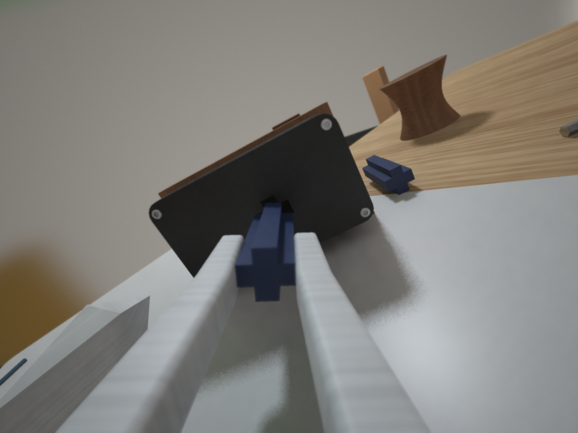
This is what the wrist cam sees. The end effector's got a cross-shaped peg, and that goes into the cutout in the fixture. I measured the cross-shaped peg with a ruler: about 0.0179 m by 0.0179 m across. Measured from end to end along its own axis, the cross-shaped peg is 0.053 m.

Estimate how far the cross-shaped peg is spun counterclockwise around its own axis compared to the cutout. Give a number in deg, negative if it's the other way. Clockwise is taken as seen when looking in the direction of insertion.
-25
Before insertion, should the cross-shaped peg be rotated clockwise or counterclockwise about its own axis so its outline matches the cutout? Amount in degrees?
25° counterclockwise
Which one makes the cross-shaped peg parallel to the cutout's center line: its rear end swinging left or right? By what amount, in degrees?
1° right
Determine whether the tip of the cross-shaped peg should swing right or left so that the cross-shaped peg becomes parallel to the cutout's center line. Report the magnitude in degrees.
1° left
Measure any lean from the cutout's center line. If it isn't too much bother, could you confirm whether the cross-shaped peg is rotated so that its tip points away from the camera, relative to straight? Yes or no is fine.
Yes
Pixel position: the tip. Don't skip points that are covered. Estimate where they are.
x=274, y=220
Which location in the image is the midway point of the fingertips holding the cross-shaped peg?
x=269, y=249
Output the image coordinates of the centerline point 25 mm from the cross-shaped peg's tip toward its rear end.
x=271, y=240
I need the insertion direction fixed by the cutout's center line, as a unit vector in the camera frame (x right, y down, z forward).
[-0.01, -0.35, 0.94]
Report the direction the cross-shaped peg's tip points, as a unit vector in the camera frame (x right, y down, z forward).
[-0.01, -0.31, 0.95]
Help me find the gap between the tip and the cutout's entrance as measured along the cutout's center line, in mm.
11
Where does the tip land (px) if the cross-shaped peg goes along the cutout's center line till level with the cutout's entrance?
x=275, y=213
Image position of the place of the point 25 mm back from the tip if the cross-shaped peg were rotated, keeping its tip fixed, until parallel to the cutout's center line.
x=271, y=243
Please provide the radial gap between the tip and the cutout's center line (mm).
0
